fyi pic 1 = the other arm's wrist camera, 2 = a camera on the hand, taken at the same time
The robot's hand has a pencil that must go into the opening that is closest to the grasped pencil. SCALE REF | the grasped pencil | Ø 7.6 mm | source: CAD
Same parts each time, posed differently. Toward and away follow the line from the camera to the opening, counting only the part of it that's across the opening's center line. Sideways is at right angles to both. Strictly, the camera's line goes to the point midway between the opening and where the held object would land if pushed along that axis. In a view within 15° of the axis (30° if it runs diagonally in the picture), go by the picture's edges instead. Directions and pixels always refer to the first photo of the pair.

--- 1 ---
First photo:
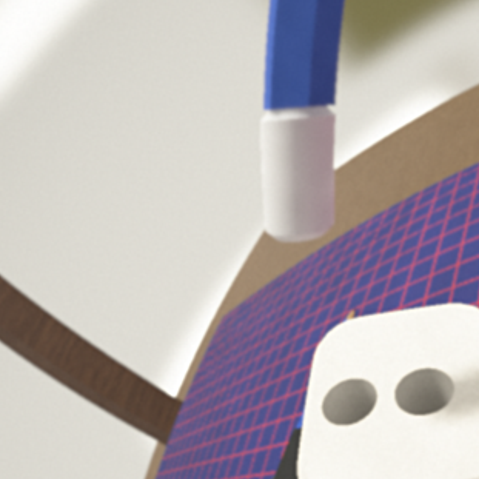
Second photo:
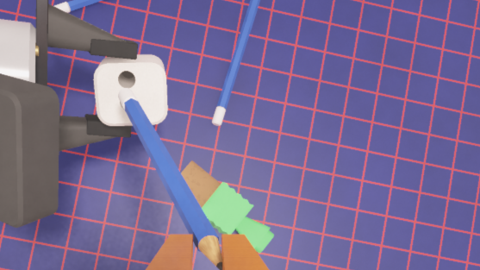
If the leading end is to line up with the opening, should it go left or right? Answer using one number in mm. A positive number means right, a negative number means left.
-2.5
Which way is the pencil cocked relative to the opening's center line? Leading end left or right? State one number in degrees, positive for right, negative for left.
-16
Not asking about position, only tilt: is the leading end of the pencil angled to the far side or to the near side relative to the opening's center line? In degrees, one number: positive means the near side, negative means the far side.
8

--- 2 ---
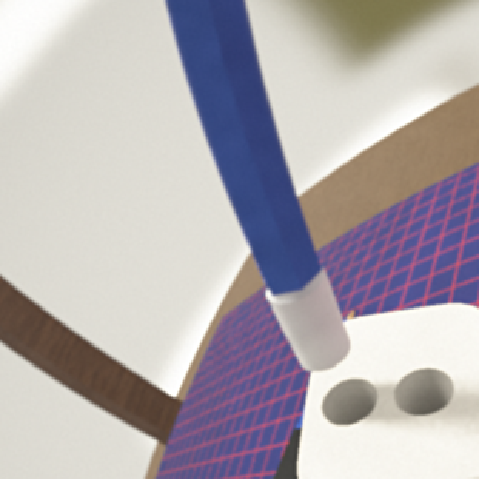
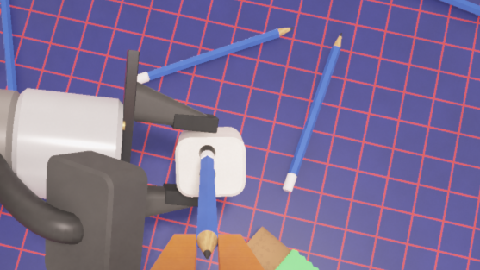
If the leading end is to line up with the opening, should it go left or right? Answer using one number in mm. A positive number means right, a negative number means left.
0.0
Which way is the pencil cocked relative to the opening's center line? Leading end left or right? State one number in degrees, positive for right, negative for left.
0
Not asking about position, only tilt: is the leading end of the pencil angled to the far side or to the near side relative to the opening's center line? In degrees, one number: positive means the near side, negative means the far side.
0
